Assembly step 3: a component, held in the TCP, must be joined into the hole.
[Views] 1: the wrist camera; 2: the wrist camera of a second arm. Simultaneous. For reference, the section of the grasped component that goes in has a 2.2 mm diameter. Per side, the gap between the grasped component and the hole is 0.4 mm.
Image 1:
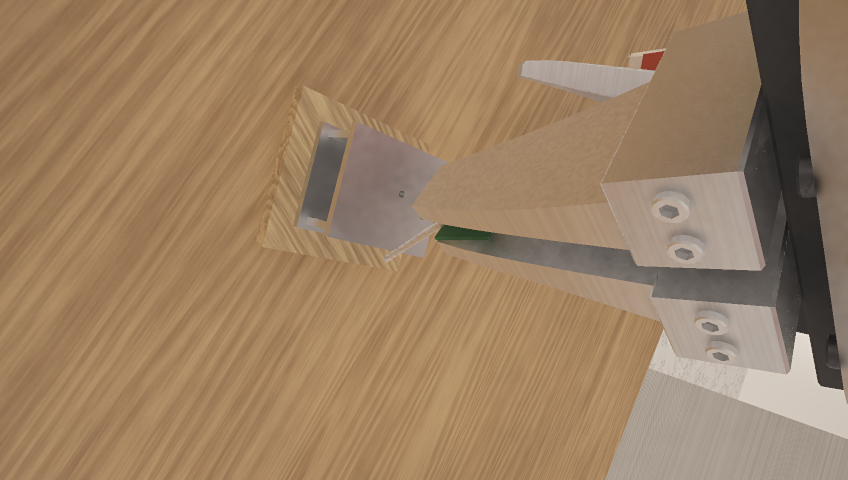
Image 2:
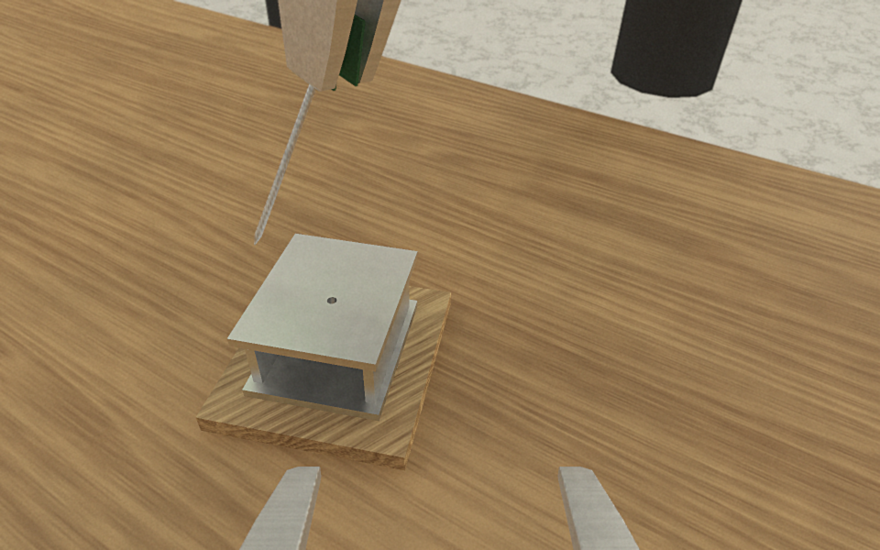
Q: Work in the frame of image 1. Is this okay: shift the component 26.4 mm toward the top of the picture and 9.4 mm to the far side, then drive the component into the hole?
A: Not yet. Tilt the component's back end 19° toward the bottom of the picture and 26° to the far side, pivoting on its tip. Then make that move, and push it straight in.
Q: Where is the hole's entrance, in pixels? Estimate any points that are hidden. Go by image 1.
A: (401, 194)
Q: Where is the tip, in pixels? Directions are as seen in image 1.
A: (383, 260)
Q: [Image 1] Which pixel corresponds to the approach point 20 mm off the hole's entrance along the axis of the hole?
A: (437, 200)
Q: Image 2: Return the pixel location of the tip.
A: (254, 244)
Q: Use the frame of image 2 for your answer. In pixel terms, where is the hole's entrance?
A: (331, 300)
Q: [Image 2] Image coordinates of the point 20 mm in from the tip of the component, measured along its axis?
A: (276, 184)
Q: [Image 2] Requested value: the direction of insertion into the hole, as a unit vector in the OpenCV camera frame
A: [-0.03, 0.76, 0.65]
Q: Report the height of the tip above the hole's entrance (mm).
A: 9.4
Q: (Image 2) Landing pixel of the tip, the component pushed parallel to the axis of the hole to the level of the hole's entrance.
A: (259, 268)
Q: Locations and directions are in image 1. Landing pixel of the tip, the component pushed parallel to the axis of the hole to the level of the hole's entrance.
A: (368, 255)
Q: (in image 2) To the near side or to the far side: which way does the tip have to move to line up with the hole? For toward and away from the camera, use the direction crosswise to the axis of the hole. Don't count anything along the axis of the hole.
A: near side
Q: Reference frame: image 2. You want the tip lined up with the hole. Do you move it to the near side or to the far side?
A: near side
